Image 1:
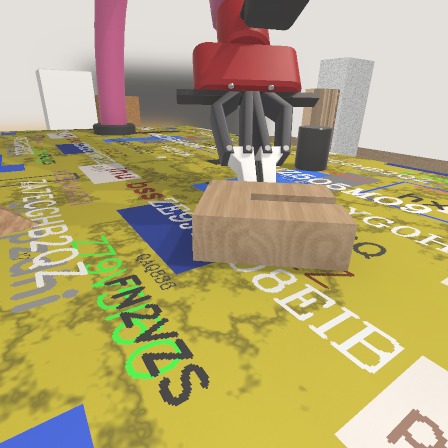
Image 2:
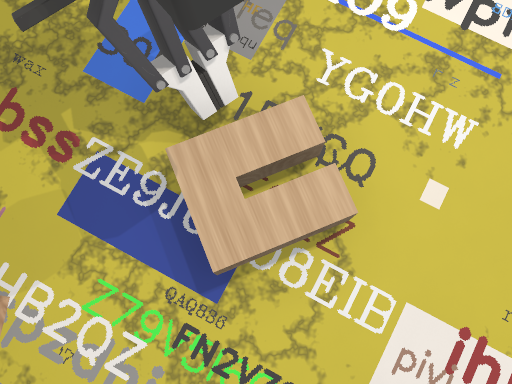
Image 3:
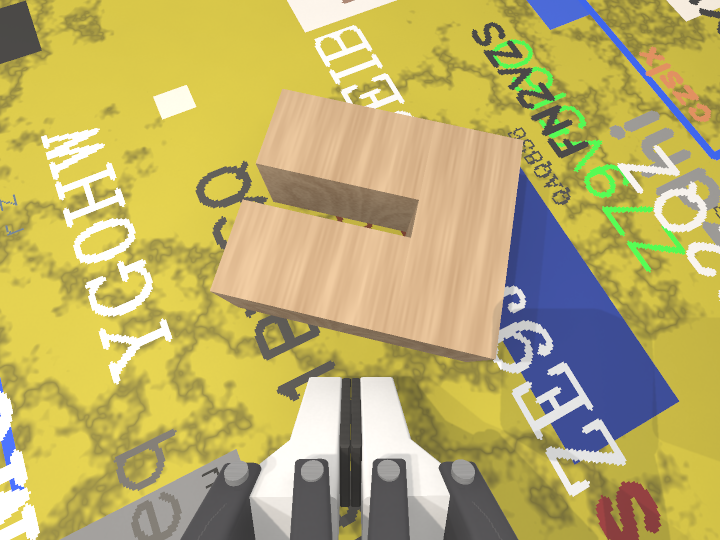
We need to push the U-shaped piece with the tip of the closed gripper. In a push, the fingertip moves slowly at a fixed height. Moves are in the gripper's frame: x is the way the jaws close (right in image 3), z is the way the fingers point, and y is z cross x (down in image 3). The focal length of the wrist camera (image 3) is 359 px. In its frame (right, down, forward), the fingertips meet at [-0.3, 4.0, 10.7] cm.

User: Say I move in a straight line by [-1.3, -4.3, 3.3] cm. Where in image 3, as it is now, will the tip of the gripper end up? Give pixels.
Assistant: [312, 233]

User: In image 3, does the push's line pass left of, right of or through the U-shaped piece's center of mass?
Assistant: Left of it

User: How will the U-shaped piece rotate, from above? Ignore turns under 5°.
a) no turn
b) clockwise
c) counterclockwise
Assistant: b
